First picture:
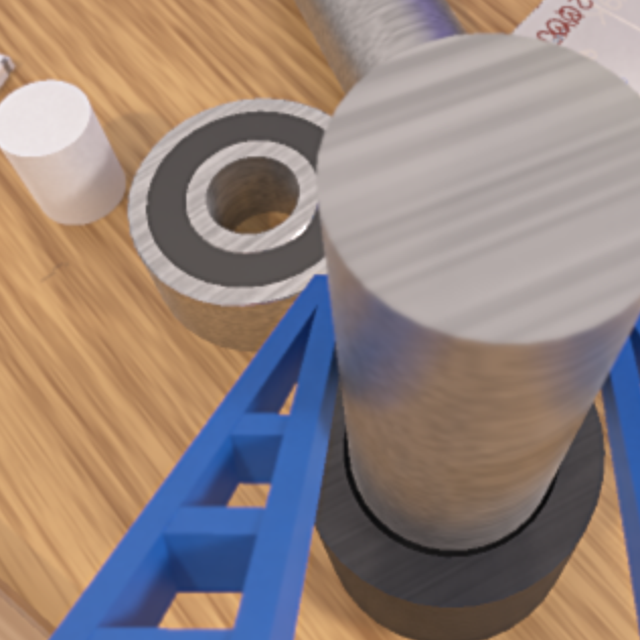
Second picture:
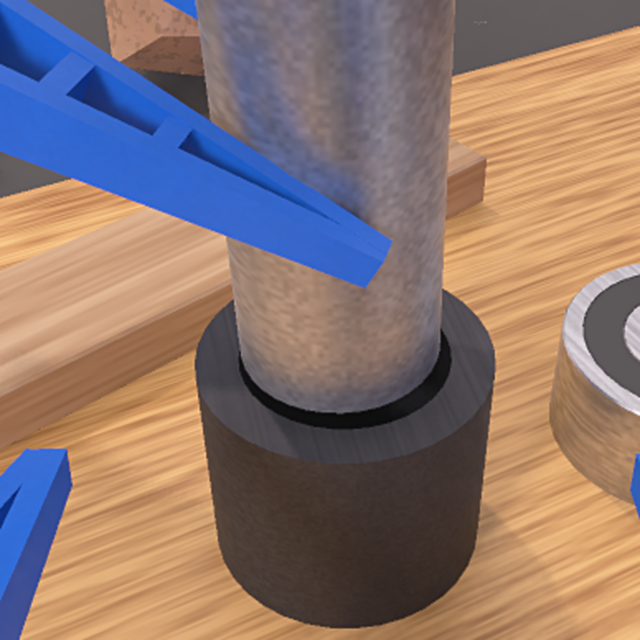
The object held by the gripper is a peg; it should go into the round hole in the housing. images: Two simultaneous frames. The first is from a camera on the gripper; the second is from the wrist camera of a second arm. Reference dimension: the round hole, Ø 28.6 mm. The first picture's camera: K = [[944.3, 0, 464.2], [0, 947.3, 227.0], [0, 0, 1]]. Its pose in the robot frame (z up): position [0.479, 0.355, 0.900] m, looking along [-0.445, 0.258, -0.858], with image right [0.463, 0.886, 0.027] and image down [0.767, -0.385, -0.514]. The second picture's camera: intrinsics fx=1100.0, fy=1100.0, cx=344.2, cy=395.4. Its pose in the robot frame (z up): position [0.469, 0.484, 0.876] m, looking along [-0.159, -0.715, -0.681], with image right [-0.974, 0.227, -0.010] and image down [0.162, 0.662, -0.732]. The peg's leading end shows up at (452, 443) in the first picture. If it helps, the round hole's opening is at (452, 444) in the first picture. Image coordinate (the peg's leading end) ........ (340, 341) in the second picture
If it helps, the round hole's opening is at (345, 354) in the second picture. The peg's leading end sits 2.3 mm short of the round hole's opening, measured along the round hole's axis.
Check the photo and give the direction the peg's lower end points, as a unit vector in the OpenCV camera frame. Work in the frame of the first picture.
[-0.07, 0.51, 0.86]
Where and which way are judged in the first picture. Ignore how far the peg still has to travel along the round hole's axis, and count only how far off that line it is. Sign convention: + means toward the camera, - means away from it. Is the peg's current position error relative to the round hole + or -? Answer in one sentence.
The error is +.
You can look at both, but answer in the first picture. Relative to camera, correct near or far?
Far
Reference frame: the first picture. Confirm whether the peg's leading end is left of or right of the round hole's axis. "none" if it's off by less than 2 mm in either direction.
none
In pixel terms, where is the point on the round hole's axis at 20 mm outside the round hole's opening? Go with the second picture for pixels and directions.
(343, 230)
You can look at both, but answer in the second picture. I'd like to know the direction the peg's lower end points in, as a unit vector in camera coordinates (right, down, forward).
[0.03, 0.71, 0.71]
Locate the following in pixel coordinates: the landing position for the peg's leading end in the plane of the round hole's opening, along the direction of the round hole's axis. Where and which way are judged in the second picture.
(340, 354)
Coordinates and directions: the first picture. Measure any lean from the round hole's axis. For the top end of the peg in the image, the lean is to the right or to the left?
right
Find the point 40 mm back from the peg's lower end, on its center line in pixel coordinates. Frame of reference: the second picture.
(328, 65)
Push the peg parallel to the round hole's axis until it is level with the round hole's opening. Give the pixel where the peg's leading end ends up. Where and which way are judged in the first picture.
(452, 449)
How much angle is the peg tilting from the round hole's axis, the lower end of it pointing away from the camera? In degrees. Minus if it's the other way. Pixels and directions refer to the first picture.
0
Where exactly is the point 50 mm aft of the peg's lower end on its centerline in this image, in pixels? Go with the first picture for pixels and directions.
(486, 257)
